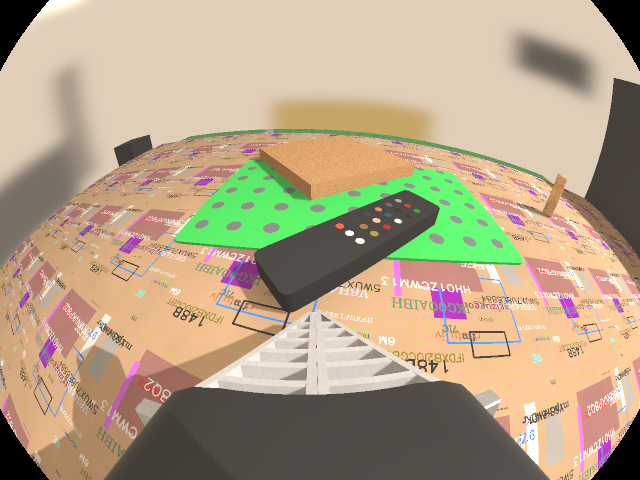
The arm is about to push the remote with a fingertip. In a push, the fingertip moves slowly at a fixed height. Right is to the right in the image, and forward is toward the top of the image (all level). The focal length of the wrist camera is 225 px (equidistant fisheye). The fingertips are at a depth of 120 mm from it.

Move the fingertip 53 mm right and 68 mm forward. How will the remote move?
It slides along with almost no turn.

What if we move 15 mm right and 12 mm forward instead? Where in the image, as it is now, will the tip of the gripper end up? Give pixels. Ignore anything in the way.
[341, 305]

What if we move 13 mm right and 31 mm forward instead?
[337, 281]

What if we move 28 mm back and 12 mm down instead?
[315, 375]
